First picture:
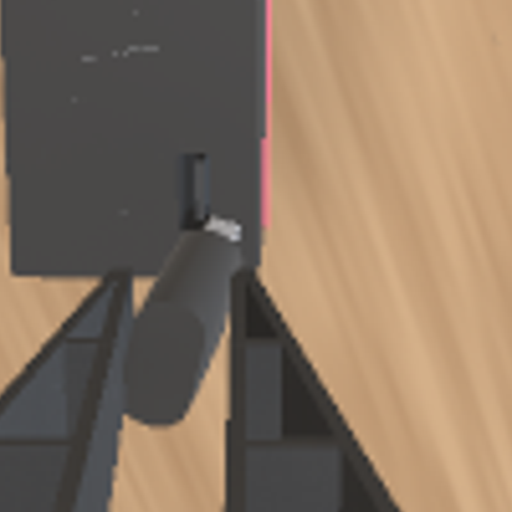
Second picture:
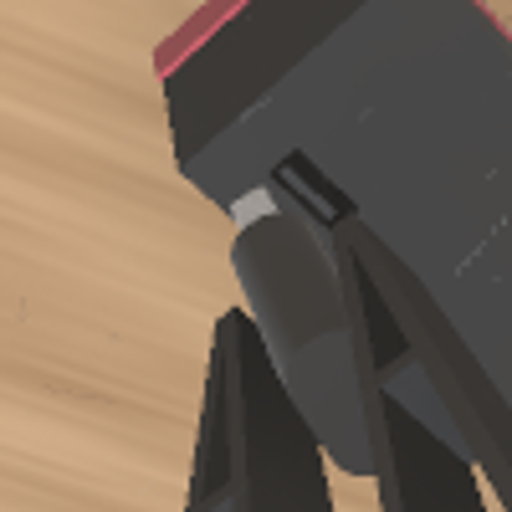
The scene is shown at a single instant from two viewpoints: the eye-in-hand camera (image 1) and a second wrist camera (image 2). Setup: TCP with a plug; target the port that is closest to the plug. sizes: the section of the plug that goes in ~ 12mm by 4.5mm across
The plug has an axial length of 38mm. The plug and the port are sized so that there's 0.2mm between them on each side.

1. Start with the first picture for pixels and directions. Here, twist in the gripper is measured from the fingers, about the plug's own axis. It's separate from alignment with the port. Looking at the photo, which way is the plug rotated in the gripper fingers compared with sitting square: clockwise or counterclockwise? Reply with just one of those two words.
clockwise
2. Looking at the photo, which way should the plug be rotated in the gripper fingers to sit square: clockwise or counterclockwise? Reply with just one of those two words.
counterclockwise
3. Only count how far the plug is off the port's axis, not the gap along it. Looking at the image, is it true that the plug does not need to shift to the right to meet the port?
Yes
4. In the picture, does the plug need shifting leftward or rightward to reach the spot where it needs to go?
It needs shifting leftward.
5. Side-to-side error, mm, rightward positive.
5.6 mm
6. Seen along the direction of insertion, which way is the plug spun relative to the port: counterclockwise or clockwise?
It's spun clockwise.
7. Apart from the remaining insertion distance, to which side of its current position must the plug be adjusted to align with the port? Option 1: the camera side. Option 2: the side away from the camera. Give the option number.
1
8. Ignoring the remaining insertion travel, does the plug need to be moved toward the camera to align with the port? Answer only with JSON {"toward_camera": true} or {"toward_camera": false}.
{"toward_camera": true}
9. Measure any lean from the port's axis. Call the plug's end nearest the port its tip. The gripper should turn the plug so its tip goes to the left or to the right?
So the tip goes to the left.
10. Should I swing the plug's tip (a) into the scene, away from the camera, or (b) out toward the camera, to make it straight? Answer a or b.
a
